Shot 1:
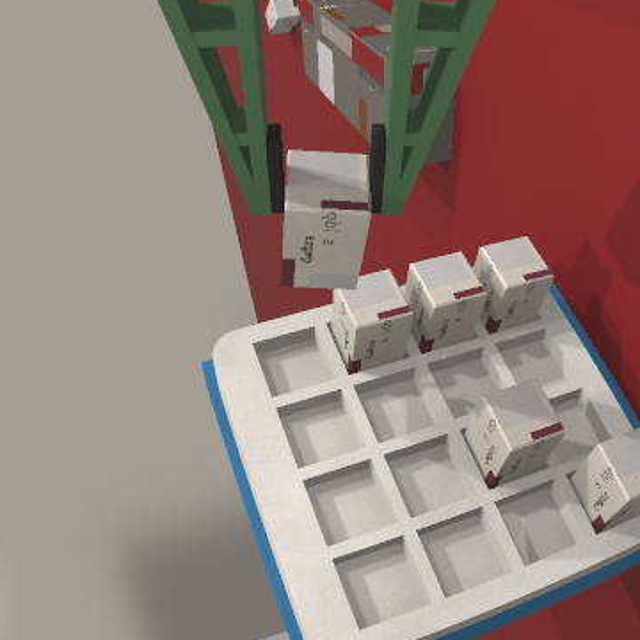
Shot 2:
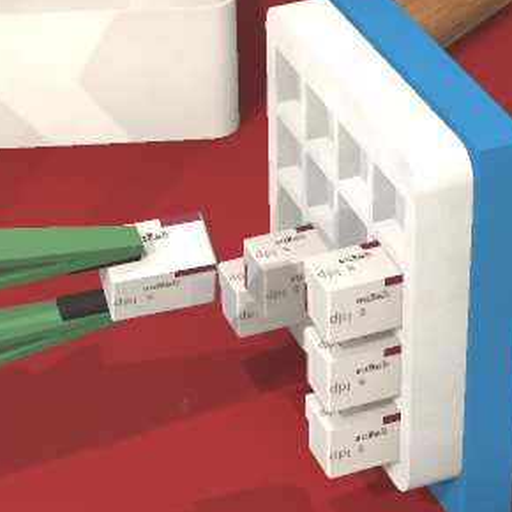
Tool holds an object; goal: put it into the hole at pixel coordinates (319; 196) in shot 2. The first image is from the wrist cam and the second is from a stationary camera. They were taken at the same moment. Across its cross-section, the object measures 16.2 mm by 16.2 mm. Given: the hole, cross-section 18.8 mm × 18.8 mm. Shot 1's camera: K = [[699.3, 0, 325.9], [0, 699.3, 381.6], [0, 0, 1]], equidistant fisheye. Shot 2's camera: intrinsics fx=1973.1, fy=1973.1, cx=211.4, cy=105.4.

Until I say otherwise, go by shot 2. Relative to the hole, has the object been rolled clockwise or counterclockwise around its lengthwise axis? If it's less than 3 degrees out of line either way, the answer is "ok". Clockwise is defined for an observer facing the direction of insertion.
clockwise

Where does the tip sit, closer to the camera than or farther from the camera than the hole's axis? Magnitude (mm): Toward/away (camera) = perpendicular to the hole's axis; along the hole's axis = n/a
closer, 42.3 mm

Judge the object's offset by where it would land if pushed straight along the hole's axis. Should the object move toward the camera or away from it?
away

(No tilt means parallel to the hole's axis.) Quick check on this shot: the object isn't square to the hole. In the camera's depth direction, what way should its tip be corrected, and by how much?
Away from the camera, 5.1°

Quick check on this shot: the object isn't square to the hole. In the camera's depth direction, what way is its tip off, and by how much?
Toward the camera, 5.1°
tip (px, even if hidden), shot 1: [318, 259]
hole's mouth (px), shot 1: [430, 474]
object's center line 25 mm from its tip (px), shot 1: [327, 183]
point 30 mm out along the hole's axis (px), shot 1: [451, 420]
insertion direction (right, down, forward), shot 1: [-0.03, 0.52, 0.85]
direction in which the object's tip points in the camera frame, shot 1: [-0.08, 0.44, 0.89]
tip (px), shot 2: [207, 256]
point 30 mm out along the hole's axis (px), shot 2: [218, 220]
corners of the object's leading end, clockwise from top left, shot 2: [201, 214], [217, 262], [214, 298], [199, 250]
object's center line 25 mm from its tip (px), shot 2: [109, 275]
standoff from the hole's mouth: 46.8 mm
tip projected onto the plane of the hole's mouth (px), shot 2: [379, 215]
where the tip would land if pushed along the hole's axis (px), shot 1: [315, 371]

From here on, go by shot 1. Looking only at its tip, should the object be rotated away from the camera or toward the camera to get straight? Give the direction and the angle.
Toward the camera, 4.3°
